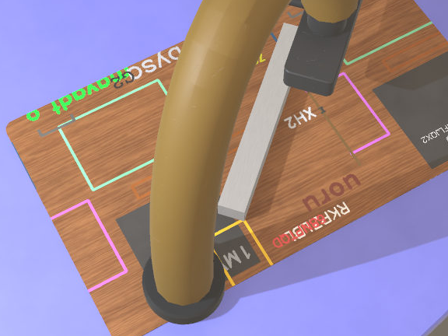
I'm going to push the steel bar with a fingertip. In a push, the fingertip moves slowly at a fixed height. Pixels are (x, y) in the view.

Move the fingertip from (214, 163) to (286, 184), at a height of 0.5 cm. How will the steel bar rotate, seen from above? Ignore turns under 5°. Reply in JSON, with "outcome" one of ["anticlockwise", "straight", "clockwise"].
{"outcome": "anticlockwise"}
